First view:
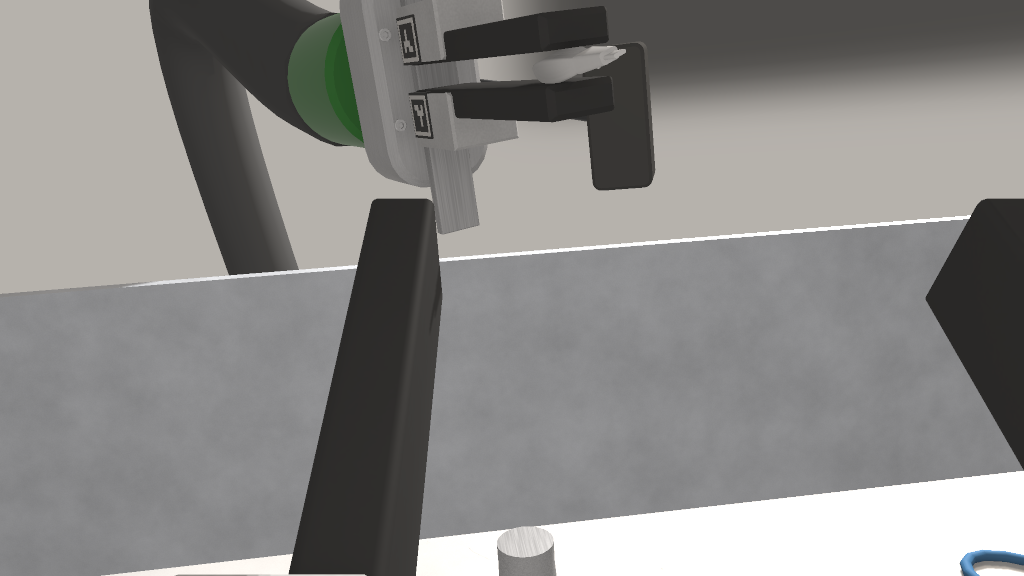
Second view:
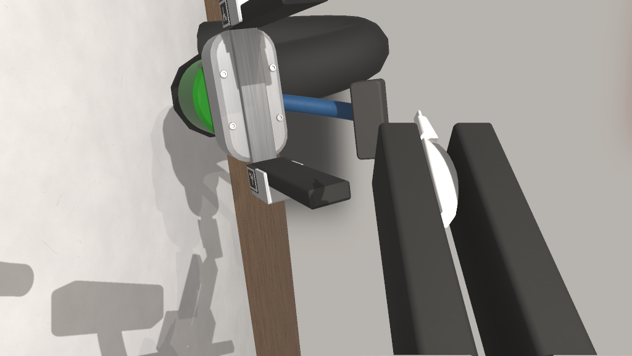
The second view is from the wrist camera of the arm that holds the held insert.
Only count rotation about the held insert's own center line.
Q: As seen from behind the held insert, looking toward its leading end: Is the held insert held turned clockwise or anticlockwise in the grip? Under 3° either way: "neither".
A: clockwise
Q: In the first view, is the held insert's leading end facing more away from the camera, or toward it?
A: toward
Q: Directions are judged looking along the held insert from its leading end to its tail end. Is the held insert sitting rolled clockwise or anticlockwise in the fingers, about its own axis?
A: anticlockwise
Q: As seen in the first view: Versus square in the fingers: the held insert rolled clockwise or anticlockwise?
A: anticlockwise
